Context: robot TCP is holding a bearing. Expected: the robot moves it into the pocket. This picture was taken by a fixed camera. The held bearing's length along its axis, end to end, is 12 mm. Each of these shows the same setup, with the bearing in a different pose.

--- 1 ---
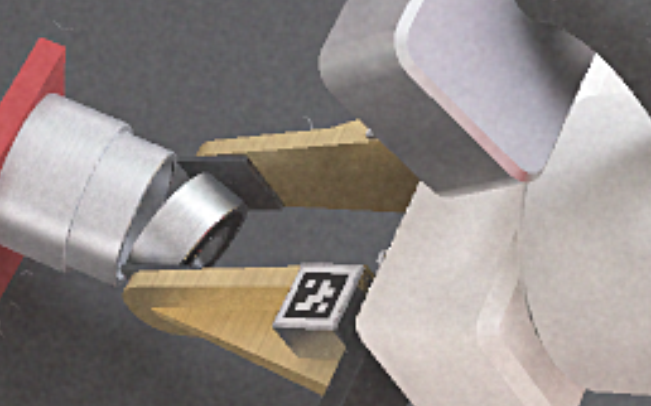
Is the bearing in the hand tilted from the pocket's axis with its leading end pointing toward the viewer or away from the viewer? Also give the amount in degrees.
Away, 4 deg
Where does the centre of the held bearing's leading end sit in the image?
(168, 222)
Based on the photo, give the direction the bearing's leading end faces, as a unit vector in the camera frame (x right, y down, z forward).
[-0.73, -0.61, 0.31]

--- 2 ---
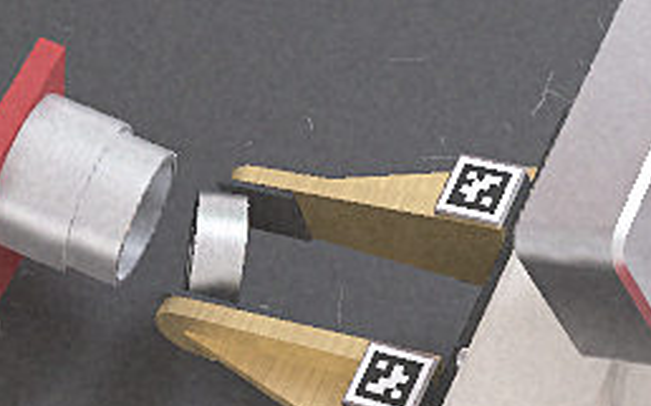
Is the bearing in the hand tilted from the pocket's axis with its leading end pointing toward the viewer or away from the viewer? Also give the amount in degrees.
Toward, 12 deg
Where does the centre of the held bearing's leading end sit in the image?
(190, 252)
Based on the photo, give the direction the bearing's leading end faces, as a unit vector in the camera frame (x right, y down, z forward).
[-0.99, -0.13, 0.03]

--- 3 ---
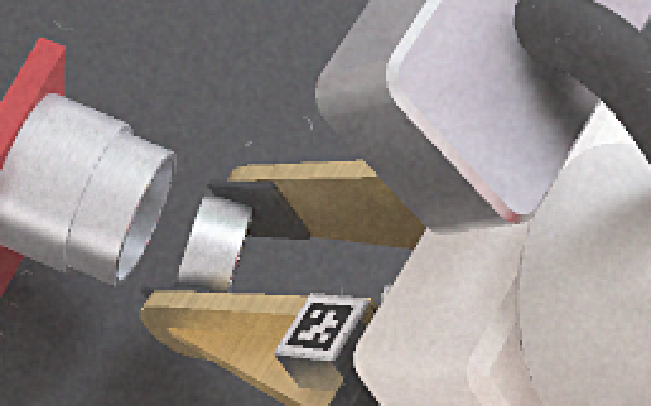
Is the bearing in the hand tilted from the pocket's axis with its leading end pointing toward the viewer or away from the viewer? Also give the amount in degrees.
Toward, 6 deg
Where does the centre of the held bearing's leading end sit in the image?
(187, 254)
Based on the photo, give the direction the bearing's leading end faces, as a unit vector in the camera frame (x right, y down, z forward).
[-0.95, -0.29, 0.14]

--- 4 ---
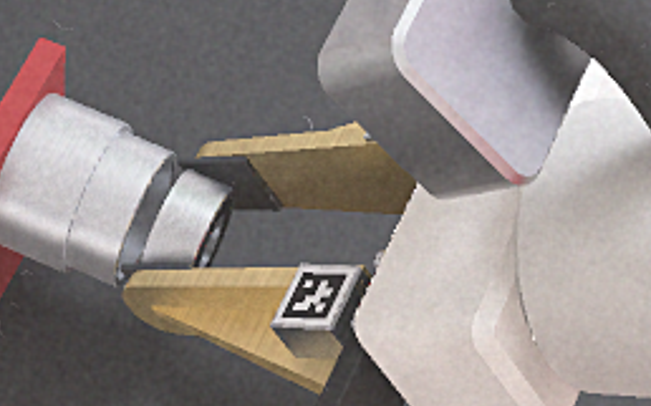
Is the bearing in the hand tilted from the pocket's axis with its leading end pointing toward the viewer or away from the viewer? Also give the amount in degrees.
0 deg
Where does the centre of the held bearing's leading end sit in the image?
(164, 228)
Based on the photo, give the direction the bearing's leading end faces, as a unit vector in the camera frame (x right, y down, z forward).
[-0.89, -0.38, 0.25]

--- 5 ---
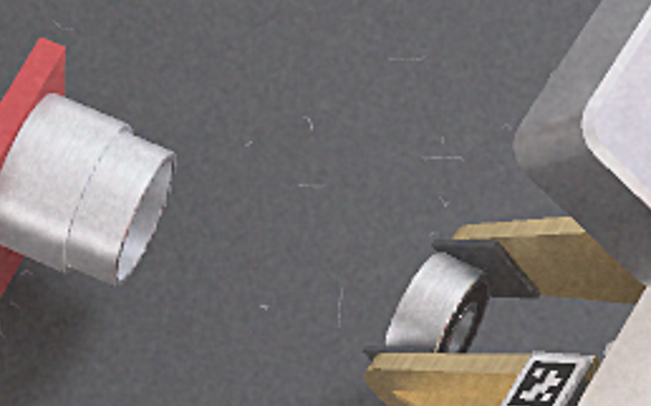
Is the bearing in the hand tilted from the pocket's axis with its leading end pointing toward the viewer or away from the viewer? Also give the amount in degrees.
Away, 12 deg
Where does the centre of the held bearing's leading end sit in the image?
(414, 311)
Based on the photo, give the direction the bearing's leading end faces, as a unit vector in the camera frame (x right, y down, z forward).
[-0.81, -0.39, 0.44]

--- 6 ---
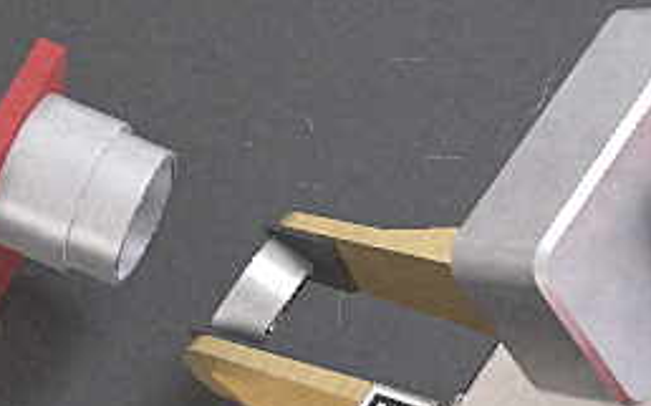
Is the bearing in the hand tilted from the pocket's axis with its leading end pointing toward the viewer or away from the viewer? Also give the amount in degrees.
Toward, 4 deg
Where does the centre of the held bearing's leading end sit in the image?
(236, 289)
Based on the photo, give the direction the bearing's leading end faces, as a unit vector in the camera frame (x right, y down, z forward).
[-0.81, -0.56, 0.19]

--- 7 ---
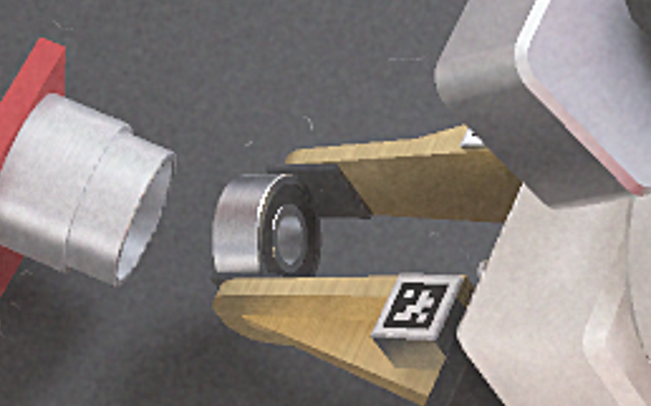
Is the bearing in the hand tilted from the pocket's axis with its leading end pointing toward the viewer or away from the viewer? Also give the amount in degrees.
Away, 26 deg
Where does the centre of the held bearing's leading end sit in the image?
(246, 238)
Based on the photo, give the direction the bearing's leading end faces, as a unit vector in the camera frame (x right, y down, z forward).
[-0.80, 0.02, 0.60]

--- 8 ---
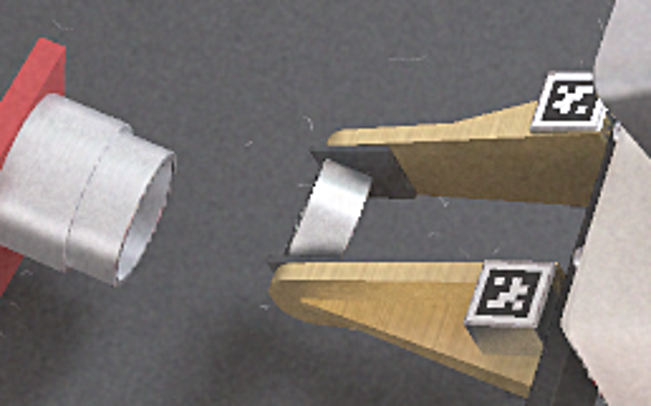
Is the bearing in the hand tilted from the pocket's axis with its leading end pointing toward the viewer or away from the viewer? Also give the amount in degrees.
Toward, 8 deg
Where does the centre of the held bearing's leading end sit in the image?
(300, 217)
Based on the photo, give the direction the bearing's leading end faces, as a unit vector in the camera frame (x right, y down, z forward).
[-0.92, -0.38, 0.11]
